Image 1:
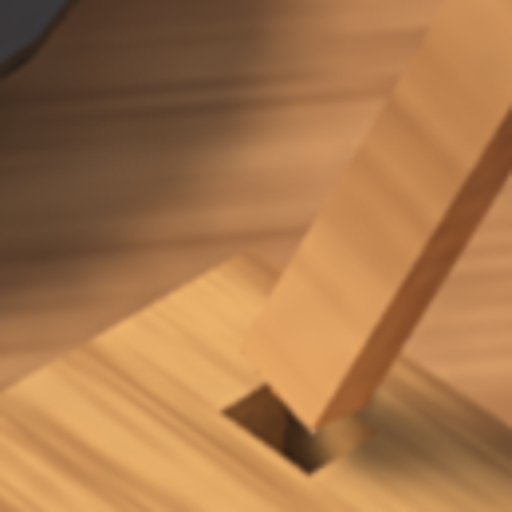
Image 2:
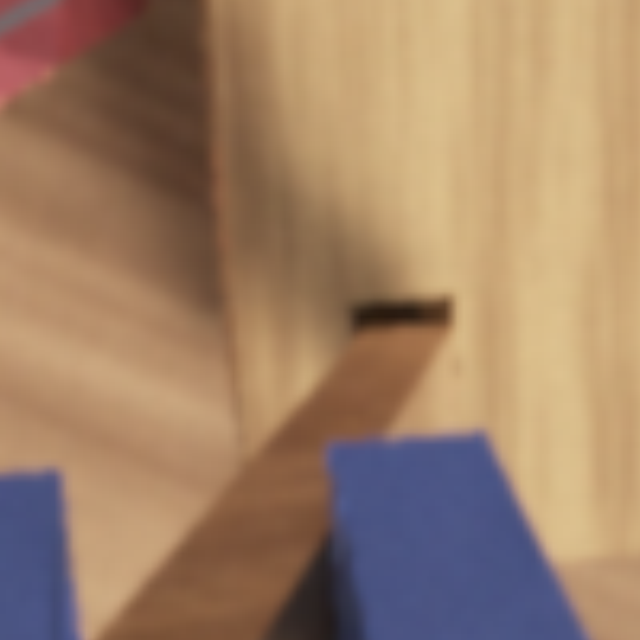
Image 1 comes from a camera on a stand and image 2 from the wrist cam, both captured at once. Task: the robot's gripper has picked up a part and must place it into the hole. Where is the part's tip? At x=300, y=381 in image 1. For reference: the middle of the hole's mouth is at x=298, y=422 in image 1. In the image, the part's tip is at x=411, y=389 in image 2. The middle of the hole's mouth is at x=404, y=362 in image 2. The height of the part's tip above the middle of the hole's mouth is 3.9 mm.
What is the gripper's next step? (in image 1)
Swing the part's tail end 21 deg left, pivoting on its leading end. Then slide it straight in.
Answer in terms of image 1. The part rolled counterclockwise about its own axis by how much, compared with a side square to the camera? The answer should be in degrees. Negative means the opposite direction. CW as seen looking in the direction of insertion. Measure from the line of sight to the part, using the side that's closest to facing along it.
-25
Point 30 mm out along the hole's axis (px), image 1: x=321, y=105
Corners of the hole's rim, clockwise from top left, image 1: x=218, y=411, x=288, y=369, x=378, y=432, x=308, y=476
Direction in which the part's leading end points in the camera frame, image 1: [-0.47, 0.74, 0.48]
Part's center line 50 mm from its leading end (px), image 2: x=288, y=585
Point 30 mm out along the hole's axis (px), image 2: x=470, y=586
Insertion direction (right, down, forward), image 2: [-0.06, -0.44, 0.90]
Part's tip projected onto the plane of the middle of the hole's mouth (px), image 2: x=404, y=364
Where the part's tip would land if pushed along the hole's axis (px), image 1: x=297, y=421
